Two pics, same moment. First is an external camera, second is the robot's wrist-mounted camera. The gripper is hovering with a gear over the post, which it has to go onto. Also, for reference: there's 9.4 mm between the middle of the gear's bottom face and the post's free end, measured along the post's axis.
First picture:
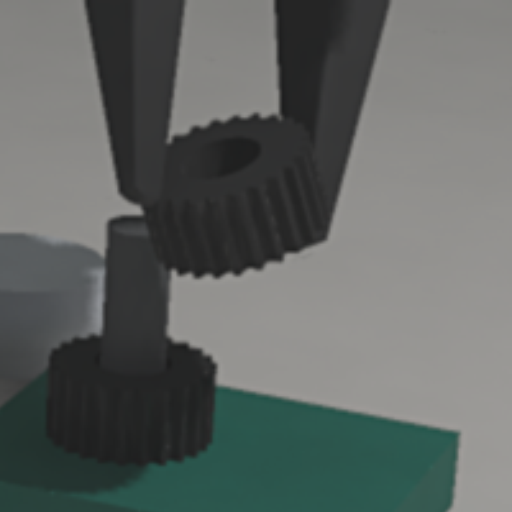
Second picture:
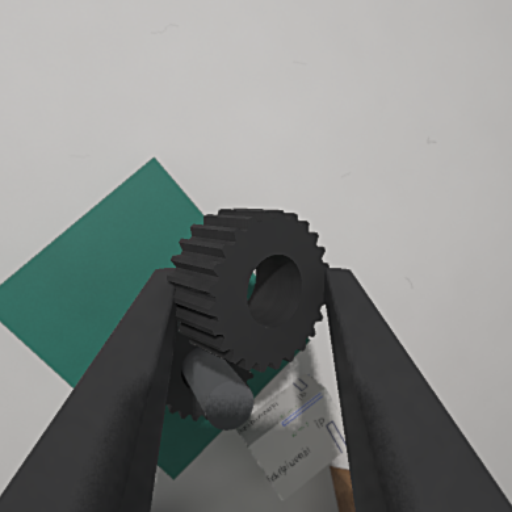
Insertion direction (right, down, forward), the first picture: [-0.09, 0.90, 0.42]
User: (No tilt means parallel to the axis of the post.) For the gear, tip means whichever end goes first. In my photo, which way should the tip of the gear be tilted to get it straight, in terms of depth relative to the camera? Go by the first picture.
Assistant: Toward the camera
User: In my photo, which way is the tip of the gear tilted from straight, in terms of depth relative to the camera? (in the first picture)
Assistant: Away from the camera
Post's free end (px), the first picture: (140, 225)
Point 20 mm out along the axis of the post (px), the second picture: (256, 444)
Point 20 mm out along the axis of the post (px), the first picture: (145, 123)
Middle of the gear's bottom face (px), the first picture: (242, 231)
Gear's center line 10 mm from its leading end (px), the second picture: (258, 287)
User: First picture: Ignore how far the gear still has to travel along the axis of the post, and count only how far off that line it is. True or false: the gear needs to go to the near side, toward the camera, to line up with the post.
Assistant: False
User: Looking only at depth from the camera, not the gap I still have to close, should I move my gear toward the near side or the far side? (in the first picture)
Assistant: Toward the far side.
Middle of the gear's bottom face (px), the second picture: (230, 280)
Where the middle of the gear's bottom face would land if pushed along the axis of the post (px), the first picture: (239, 280)
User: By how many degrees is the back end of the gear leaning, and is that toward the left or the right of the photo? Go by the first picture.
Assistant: 18°, toward the left.
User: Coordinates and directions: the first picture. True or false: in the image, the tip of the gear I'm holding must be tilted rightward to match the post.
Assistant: False
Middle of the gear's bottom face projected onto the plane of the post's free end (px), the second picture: (219, 274)
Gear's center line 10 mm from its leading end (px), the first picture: (228, 183)
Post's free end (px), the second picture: (230, 405)
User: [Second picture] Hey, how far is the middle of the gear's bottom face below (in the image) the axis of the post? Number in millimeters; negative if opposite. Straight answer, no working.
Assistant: -33.6
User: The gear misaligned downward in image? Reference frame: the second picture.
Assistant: No
